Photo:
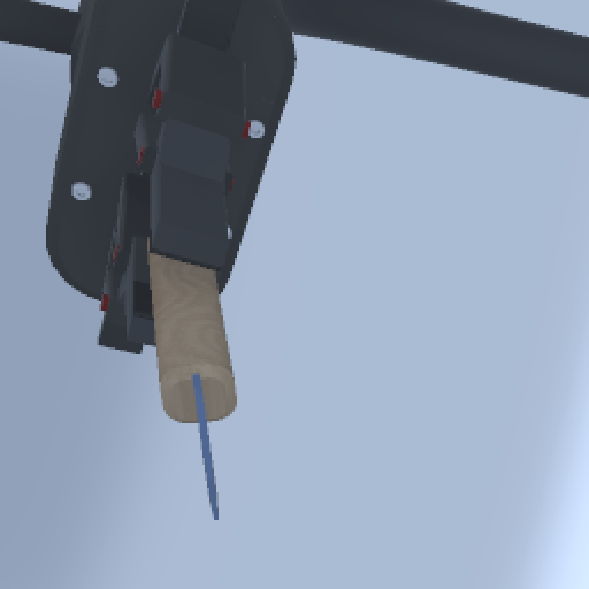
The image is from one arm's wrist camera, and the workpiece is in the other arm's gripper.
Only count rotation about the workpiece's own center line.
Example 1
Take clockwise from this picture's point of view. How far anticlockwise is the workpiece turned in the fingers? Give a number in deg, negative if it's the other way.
21
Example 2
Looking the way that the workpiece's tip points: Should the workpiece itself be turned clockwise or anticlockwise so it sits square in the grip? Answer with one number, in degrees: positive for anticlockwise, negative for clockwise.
21
